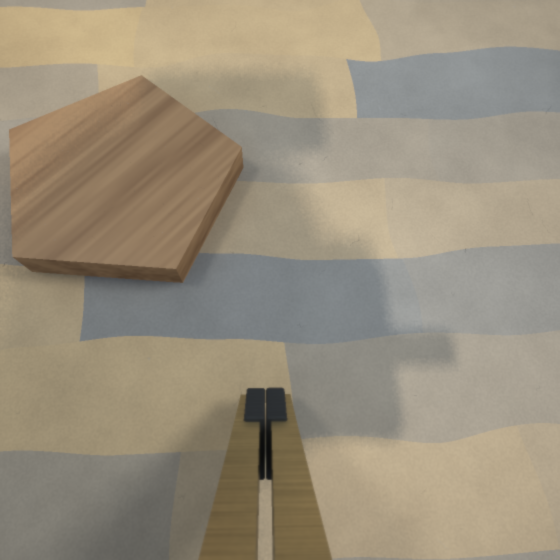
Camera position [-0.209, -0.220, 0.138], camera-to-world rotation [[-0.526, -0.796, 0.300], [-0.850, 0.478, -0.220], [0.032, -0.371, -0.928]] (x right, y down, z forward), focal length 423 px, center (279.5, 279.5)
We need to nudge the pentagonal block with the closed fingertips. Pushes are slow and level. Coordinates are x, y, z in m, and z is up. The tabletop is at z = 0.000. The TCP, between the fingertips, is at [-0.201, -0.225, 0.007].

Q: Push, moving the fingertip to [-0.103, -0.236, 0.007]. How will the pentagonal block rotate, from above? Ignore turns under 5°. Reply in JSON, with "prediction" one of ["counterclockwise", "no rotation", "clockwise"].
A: {"prediction": "counterclockwise"}

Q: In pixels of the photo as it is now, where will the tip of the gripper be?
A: [154, 164]

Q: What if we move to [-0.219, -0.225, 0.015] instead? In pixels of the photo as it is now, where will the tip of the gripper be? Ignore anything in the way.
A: [301, 475]

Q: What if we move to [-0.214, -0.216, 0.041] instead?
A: [260, 482]

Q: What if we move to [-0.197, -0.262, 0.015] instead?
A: [366, 335]

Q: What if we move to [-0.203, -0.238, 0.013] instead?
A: [308, 396]

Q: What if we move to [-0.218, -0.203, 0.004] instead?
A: [230, 513]
